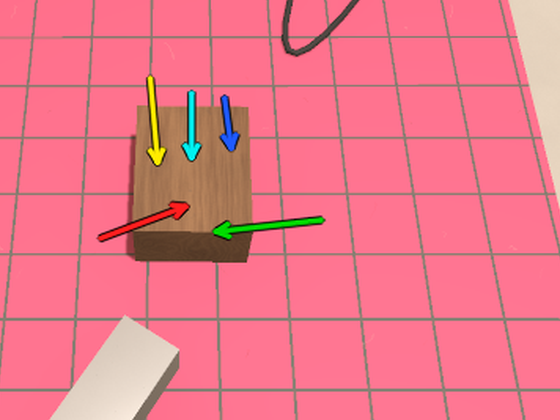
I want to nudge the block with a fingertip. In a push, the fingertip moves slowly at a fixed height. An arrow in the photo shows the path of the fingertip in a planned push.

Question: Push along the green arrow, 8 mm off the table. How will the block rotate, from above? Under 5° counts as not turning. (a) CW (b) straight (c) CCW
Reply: a

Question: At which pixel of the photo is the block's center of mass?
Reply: (192, 184)

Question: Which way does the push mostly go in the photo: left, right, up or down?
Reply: left

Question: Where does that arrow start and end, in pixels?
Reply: From (321, 220) to (216, 231)
